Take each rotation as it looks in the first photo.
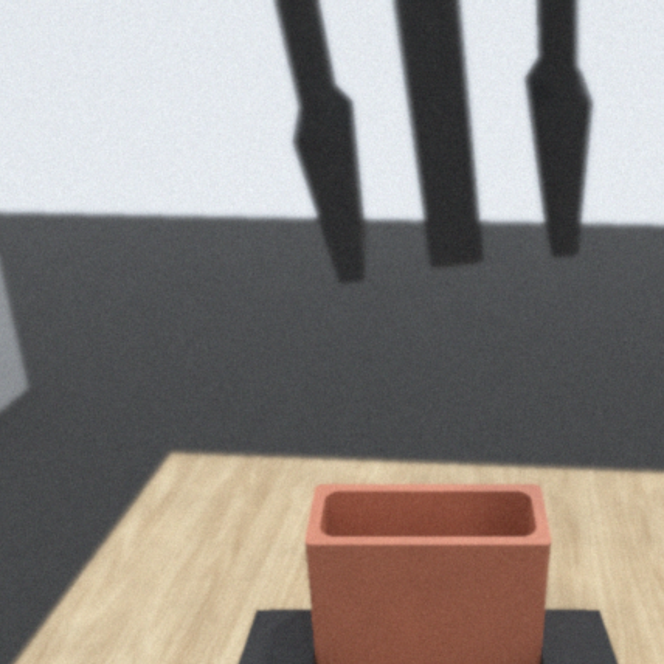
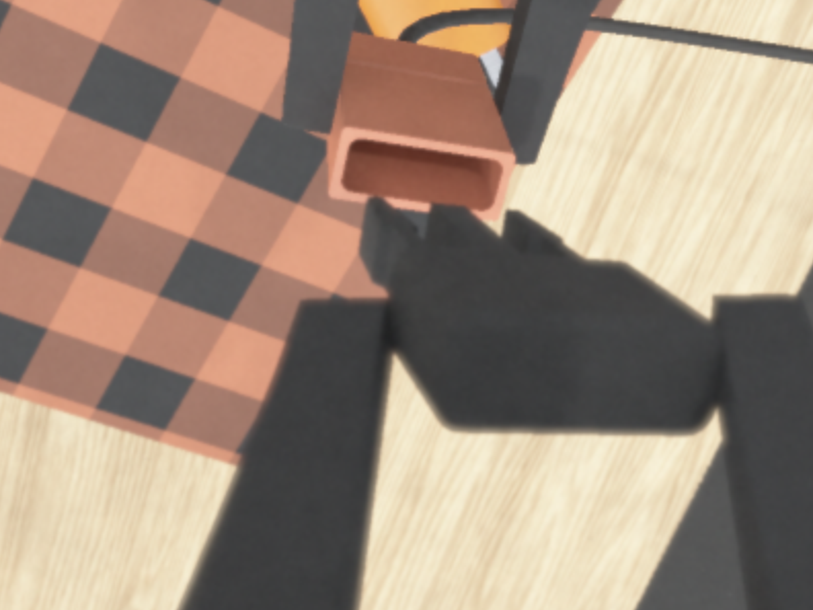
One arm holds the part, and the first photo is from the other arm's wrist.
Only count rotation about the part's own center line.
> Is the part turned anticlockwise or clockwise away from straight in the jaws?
Clockwise
